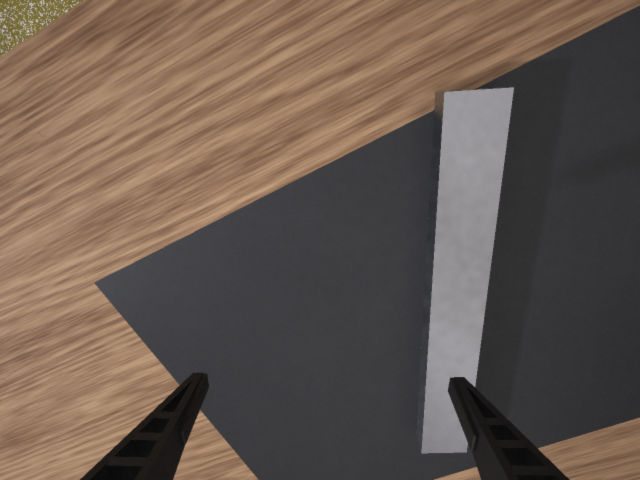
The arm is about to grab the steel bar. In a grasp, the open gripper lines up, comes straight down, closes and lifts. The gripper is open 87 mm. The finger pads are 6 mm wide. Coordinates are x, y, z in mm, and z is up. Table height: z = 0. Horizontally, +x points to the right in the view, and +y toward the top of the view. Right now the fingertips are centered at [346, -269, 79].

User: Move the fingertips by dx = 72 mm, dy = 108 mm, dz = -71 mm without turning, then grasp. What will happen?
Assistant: The fingers miss it, and close on air.
